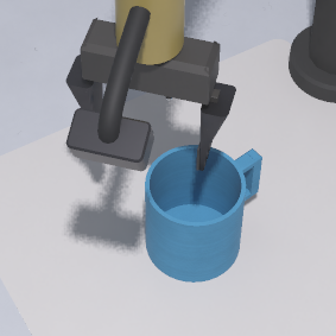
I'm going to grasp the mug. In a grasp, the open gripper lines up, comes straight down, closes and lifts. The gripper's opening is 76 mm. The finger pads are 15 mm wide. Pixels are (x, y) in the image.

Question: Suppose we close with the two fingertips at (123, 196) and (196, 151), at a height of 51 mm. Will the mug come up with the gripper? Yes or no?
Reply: No
